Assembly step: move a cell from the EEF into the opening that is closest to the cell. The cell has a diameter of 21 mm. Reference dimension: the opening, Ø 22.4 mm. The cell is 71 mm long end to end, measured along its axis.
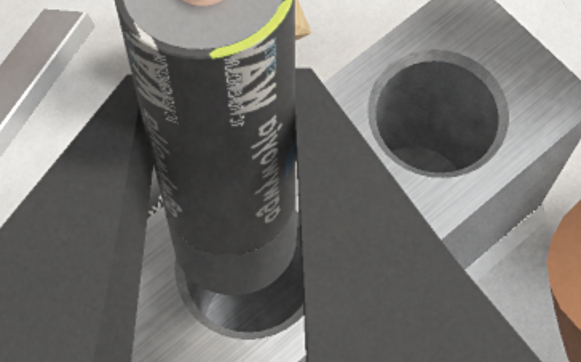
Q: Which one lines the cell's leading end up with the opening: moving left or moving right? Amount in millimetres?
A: Right, 1.5 mm

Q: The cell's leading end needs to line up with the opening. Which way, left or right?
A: Right

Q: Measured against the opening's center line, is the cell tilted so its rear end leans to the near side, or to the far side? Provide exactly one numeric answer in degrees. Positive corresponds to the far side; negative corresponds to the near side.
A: 7

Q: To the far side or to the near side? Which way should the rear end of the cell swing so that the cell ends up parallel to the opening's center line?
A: Near side

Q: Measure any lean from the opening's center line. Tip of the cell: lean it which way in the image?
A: Right

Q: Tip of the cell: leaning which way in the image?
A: Left

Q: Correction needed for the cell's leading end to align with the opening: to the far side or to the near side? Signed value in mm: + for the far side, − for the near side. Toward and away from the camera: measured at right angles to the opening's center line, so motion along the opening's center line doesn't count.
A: -4.1

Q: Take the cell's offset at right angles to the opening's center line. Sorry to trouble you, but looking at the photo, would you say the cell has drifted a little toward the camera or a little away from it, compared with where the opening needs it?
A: away

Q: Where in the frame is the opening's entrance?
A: (248, 265)

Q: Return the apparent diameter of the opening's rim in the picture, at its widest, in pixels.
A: 130 px

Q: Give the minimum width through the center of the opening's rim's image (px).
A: 126 px

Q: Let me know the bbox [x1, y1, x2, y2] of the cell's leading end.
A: [173, 183, 296, 295]

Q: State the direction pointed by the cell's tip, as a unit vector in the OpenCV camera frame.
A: [0.02, 0.53, 0.85]

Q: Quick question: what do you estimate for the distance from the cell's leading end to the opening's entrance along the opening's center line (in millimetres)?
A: 3.7 mm

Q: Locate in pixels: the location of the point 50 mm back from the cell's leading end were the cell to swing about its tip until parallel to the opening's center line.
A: (212, 121)

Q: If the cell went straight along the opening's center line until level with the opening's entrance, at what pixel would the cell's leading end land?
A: (236, 244)

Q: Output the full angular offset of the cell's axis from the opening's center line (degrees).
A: 8 degrees
